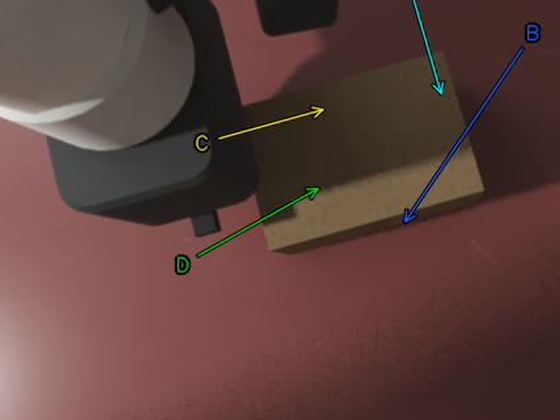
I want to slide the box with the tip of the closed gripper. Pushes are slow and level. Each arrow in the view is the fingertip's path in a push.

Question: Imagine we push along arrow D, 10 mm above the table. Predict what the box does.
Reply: It slides along with almost no turn.
